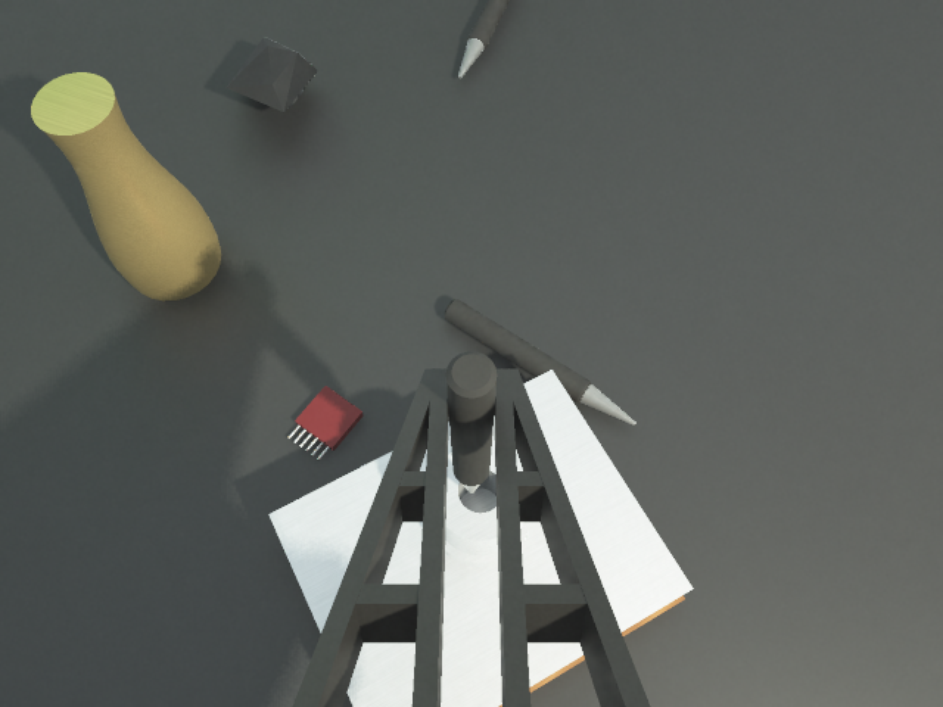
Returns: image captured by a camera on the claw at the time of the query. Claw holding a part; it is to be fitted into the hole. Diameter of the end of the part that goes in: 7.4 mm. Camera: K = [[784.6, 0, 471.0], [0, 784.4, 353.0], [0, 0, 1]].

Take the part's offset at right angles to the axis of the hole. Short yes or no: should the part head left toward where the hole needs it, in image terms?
No
